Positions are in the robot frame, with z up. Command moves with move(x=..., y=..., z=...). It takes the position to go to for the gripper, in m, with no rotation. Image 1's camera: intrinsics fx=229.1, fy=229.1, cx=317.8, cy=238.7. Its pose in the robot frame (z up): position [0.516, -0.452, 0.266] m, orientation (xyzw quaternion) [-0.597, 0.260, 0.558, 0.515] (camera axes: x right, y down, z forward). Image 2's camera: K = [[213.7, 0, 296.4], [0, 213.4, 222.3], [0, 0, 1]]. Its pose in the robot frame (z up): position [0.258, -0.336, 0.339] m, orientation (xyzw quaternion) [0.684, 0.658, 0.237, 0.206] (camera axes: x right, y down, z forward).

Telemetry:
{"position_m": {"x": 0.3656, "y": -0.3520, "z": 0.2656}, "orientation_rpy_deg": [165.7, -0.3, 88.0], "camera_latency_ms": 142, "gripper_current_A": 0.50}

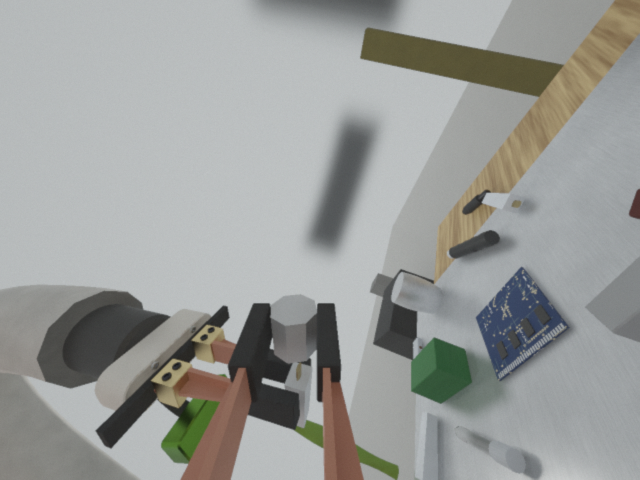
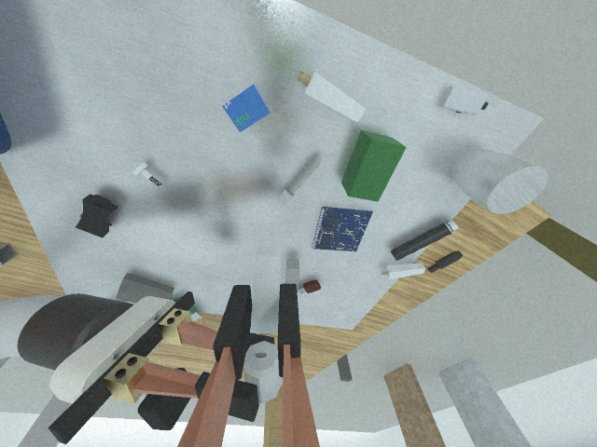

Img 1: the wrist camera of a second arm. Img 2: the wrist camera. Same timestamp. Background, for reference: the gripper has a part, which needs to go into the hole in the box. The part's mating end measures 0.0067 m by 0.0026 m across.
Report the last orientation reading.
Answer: [165.7, -0.3, 88.0]

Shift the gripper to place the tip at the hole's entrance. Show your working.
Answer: Now at {"x": 0.3656, "y": -0.3520, "z": 0.2656}
Move by {"x": 0.0187, "y": -0.0043, "z": 0.0043}
x: 0.3656 + 0.0187 = 0.3843
y: -0.3520 - 0.0043 = -0.3563
z: 0.2656 + 0.0043 = 0.2699
Answer: move(x=0.3843, y=-0.3563, z=0.2699)
